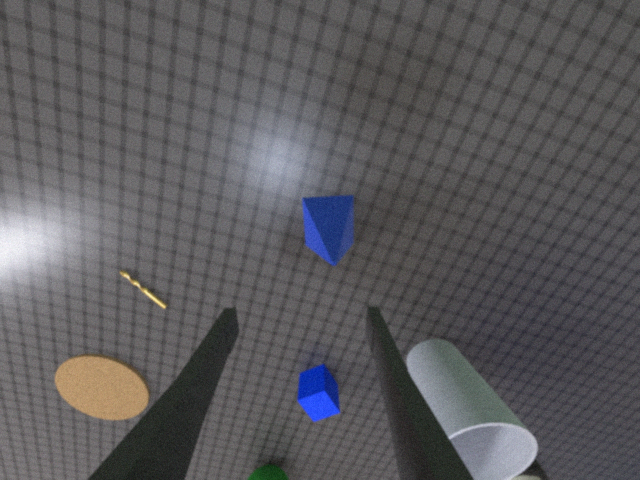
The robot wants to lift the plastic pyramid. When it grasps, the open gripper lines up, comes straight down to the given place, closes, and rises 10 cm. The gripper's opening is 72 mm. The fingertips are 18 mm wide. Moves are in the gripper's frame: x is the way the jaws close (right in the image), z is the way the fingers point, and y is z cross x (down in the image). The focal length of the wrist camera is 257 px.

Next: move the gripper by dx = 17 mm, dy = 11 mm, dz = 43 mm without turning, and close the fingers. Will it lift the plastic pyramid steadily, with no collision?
No.

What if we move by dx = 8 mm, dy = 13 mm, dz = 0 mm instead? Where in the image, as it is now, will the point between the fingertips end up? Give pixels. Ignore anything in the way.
(316, 337)

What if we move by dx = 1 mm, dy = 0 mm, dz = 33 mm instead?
(307, 286)

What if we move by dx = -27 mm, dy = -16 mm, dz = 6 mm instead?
(253, 289)

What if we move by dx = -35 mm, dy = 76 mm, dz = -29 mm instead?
(242, 462)

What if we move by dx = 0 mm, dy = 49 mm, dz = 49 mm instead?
(307, 329)

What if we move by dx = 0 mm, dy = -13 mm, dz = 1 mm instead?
(301, 299)

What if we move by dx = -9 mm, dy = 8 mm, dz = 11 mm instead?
(288, 318)

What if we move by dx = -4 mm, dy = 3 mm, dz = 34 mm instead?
(299, 289)
